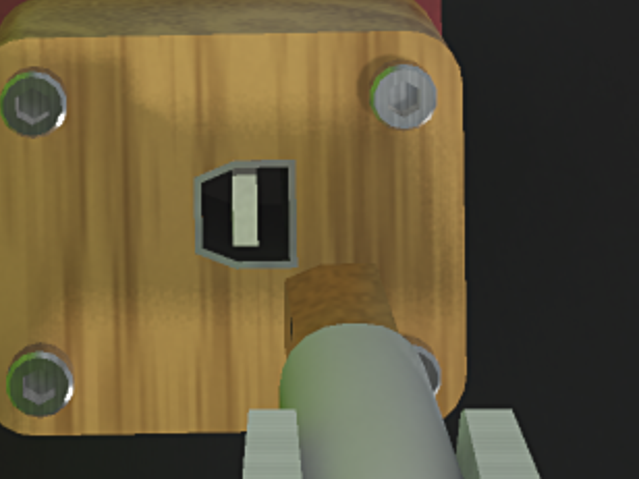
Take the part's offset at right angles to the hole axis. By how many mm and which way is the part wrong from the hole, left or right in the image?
6 mm right
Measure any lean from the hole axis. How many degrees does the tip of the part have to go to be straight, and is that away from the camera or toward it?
2°, away from the camera
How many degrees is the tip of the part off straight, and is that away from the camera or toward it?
2°, toward the camera
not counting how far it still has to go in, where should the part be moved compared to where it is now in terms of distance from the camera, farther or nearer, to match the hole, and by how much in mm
nearer, 3 mm
